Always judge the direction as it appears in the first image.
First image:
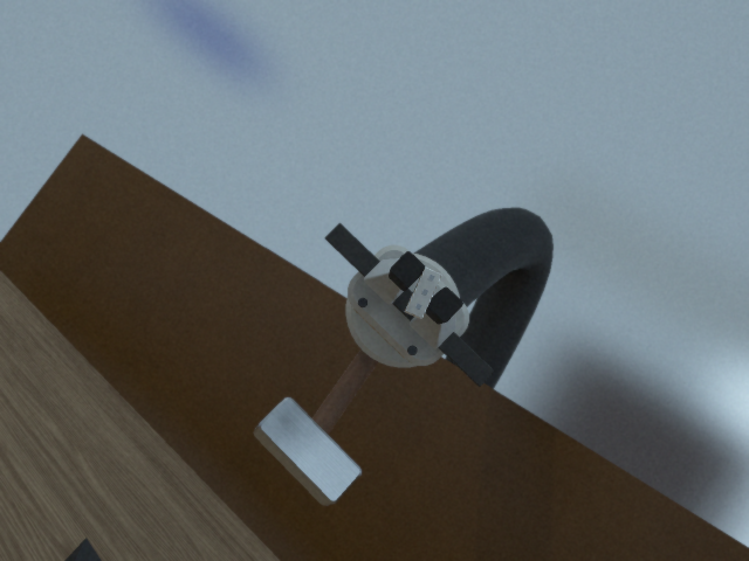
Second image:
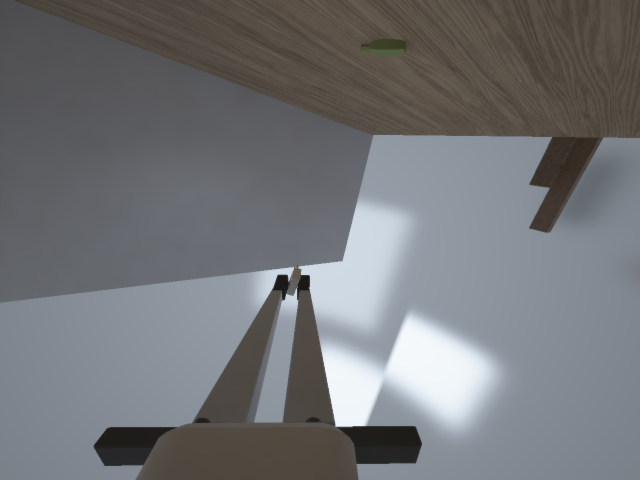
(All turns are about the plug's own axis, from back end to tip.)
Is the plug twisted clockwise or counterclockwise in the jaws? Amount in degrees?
20° counterclockwise
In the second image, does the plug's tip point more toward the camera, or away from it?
Away
